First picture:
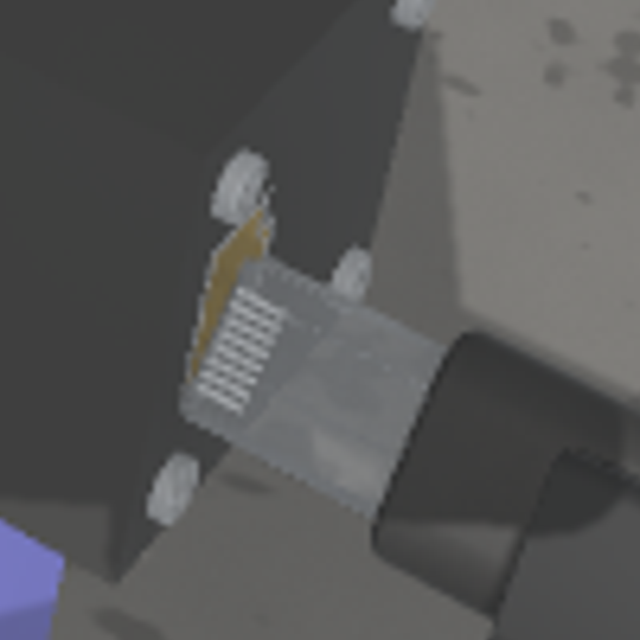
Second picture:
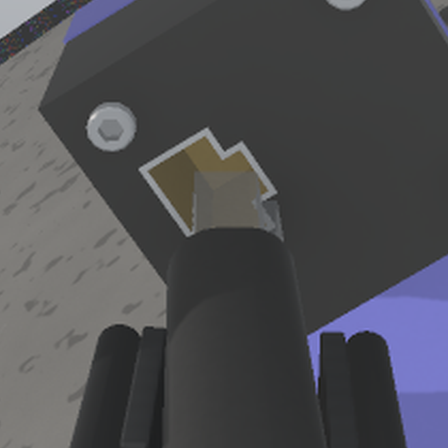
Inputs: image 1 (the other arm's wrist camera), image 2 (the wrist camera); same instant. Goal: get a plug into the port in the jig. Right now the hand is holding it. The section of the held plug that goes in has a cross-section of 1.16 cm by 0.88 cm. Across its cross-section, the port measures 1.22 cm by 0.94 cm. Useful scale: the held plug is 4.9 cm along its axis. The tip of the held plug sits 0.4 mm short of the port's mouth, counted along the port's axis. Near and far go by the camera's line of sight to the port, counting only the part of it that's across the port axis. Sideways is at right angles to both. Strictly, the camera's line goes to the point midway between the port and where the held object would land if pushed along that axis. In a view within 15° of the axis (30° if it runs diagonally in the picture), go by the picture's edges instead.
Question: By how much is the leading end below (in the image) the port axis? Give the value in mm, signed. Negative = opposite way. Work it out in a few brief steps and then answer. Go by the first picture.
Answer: Leading end at (222, 333), port at (224, 297)
Gap along the axis ≈ 0.4 mm
Pushed straight in, it lands at (217, 331)
Its miss has a component of 32.7 px toward the bottom of the picture
Scale that way ≈ 14.71 px/mm
Offset = 32.7 / 14.71 = 2.2 mm
So: 2.2
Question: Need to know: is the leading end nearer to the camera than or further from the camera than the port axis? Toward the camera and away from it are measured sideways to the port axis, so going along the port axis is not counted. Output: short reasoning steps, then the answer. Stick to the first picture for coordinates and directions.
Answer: The first picture: leading end at (222, 333), port at (224, 297)
The second picture: leading end at (224, 221), port at (207, 197)
Let g be the gap along the axis, d the offset away from the first picture's camera, and s the offset downward in the first picture
s ≈ 2.2 mm
In the first picture it looks 0.9 mm out along the axis: 0.97 g + 0.26 d = 0.9
In the second picture it looks 1.8 mm across the axis (right is positive): 0.99 d - 0.11 s = 1.8
Solving: g = 0.4 mm, d = 2.1 mm
So: further
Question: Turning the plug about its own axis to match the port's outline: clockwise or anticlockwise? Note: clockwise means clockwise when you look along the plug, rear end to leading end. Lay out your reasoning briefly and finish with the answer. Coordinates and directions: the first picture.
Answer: Across its leading end, its midline runs from (189, 411) to (256, 256)
Matched to the port, that would run from (207, 396) to (239, 269)
So it's rolled about 34° clockwise
So: anticlockwise
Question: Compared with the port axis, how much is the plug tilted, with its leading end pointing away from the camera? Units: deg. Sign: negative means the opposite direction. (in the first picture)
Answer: -3
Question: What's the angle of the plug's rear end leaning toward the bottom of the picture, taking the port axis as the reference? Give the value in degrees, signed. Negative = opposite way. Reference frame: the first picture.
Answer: 0
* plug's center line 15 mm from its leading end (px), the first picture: (421, 438)
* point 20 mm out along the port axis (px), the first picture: (490, 438)
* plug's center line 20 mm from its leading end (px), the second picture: (232, 338)
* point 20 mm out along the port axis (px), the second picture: (202, 310)
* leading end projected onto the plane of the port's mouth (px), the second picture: (224, 219)
